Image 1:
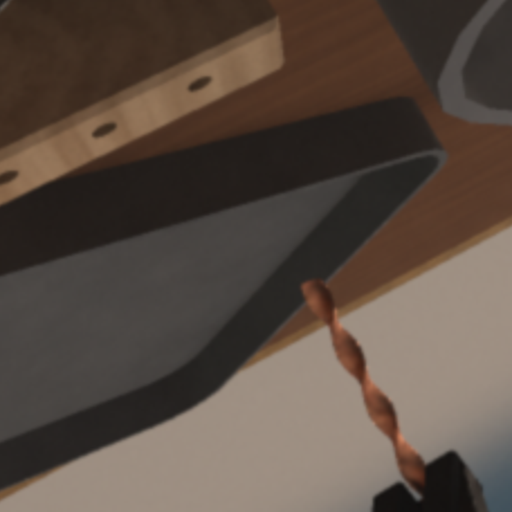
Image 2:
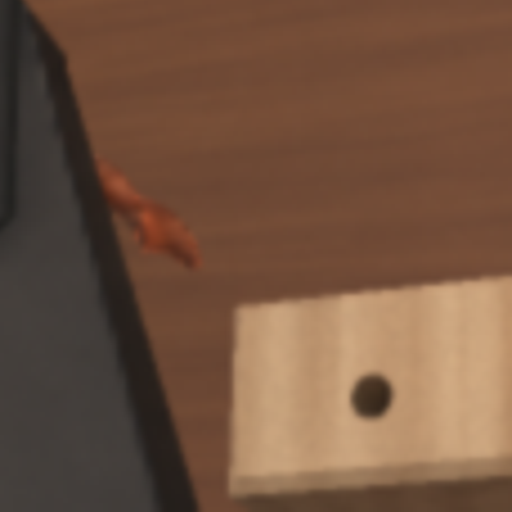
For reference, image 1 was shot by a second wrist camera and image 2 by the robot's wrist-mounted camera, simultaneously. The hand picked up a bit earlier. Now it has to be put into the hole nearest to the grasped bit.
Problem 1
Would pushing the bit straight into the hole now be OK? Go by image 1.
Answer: Yes. It's lined up and straight, so guide it straight in.
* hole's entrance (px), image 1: [199, 83]
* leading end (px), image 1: [310, 282]
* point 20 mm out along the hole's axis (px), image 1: [262, 196]
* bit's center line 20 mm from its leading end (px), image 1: [377, 404]
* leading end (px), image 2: [185, 253]
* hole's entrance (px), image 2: [371, 396]
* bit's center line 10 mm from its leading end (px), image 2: [124, 205]
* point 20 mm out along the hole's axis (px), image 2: [269, 318]
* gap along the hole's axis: 34.8 mm
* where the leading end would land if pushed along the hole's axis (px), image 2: [371, 396]
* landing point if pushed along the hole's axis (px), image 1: [200, 83]
